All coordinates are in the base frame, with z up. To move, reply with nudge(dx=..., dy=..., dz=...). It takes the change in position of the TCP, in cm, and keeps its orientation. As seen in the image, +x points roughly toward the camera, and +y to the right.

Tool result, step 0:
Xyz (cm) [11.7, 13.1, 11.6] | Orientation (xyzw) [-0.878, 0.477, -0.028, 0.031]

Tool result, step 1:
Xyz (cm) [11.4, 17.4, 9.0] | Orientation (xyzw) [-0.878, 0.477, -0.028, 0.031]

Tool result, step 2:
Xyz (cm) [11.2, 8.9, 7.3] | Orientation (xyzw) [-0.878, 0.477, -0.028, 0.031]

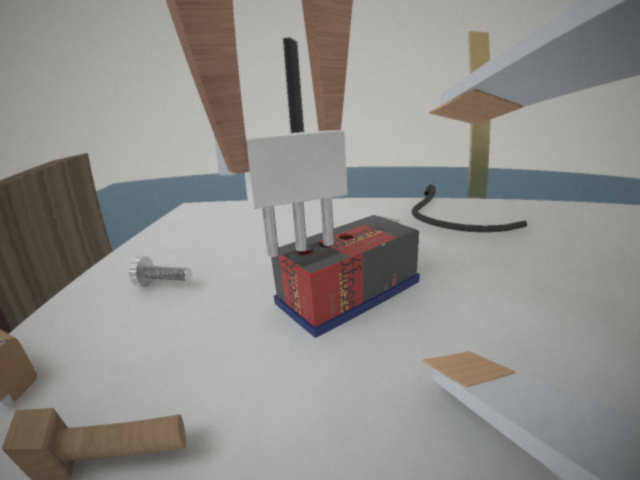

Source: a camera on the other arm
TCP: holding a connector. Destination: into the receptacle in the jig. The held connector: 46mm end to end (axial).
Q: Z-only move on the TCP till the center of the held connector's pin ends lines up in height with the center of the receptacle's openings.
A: nudge(dx=0.0, dy=0.0, dz=-0.7)
